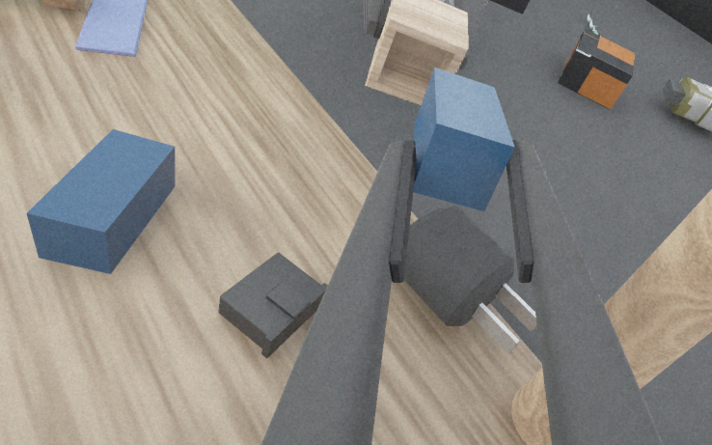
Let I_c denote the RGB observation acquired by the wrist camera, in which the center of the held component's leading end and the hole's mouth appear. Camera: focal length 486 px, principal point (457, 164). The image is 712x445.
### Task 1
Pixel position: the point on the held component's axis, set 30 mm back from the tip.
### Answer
(460, 157)

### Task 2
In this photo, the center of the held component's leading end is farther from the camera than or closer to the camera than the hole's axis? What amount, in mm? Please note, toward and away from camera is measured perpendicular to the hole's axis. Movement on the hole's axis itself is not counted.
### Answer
farther, 0.6 mm

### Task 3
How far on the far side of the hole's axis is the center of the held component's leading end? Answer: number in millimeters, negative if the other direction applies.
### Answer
0.6

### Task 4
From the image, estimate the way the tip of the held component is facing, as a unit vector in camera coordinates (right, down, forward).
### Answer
[-0.06, -0.50, 0.87]

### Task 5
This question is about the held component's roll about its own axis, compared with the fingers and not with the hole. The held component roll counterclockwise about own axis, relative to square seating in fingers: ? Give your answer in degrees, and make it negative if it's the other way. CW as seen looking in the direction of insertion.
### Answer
-20

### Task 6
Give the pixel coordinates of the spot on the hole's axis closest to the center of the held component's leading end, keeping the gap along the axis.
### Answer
(410, 100)

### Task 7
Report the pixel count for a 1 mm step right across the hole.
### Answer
3.3

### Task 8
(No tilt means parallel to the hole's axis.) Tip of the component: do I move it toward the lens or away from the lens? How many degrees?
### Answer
Toward the lens, 11°

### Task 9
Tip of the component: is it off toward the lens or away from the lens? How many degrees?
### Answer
Away from the lens, 11°

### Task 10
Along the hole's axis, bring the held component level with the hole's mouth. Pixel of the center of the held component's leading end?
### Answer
(454, 73)

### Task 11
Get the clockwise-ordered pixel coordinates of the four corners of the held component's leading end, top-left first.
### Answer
(434, 67), (494, 87), (472, 141), (414, 123)

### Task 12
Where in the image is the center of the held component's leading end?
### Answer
(453, 105)

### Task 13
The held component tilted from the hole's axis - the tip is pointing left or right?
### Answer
left

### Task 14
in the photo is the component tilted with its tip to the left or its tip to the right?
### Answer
left

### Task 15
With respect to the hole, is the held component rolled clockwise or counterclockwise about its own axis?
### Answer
counterclockwise

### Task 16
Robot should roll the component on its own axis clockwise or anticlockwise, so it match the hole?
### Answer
clockwise

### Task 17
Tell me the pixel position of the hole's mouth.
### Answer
(415, 68)

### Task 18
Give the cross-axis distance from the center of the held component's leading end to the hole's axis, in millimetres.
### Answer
12.1 mm
